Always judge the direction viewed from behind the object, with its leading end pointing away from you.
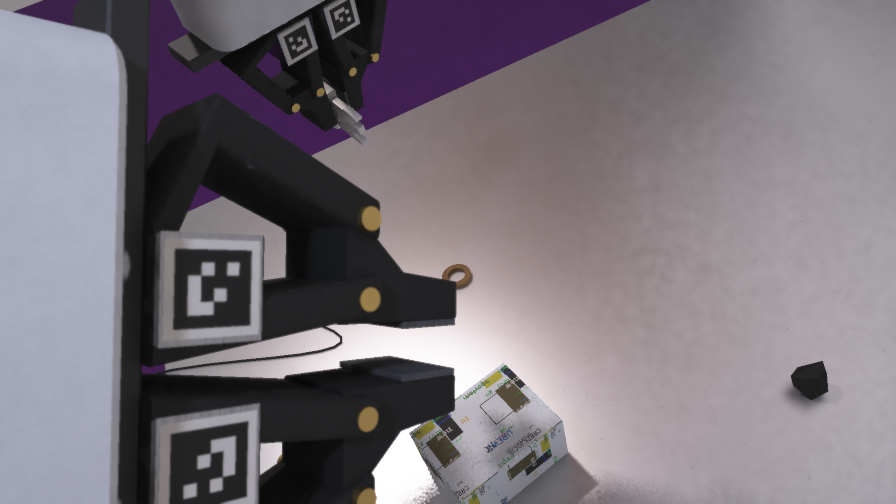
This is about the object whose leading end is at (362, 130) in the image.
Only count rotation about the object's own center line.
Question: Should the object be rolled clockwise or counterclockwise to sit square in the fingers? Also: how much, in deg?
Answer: Counterclockwise, 2°
